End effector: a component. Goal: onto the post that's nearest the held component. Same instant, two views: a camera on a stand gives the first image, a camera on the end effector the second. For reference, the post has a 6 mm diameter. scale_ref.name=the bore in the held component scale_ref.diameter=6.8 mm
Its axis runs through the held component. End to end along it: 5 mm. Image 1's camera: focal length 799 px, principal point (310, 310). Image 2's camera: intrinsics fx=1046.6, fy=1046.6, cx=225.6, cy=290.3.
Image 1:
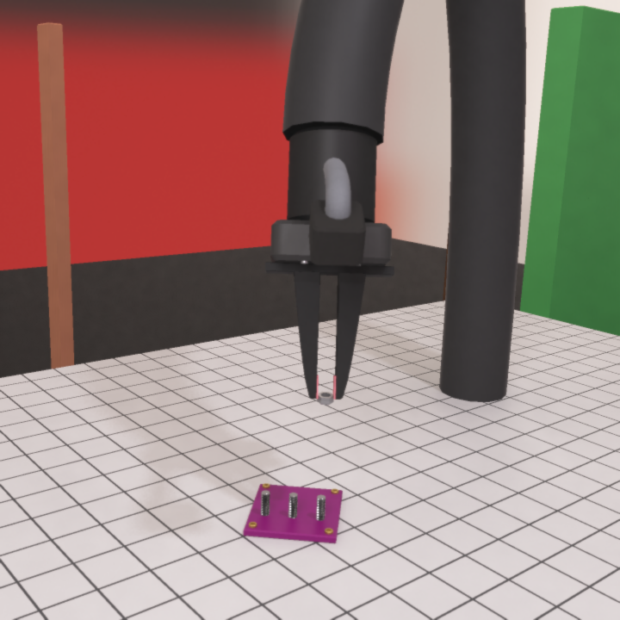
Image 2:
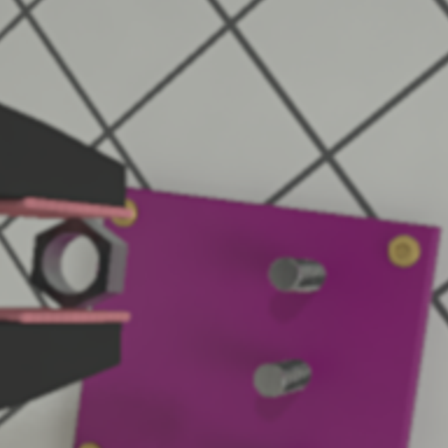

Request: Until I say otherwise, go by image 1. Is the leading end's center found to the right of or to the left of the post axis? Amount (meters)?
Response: 0.000 m
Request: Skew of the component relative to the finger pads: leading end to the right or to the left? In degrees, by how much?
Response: Can't tell exactly from this view: somewhere between 27° left and 4° right. I'd look again from closer, or from another side.
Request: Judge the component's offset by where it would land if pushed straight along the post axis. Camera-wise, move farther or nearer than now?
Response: Nearer
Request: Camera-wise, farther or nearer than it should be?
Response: Farther
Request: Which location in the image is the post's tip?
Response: (321, 496)
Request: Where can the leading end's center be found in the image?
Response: (325, 401)
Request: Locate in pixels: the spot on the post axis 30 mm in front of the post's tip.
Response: (323, 456)
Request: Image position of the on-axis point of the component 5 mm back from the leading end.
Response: (325, 395)
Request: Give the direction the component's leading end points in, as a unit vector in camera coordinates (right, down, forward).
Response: [-0.05, 0.94, 0.33]
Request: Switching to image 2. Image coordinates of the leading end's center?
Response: (88, 264)
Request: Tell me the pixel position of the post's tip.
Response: (284, 274)
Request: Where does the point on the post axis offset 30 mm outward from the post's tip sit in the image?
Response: (223, 270)
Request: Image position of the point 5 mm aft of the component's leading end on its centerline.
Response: (70, 263)
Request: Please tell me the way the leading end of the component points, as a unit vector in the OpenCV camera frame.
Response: [0.27, 0.01, 0.96]
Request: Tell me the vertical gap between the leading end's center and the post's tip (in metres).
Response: 0.068
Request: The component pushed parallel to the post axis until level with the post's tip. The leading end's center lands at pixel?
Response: (272, 274)
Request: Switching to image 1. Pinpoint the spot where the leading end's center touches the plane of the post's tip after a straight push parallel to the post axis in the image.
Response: (321, 495)
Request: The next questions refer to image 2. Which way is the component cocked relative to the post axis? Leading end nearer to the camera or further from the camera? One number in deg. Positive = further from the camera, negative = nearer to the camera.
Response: 6
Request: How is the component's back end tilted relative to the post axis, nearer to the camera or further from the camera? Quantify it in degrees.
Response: 6° nearer
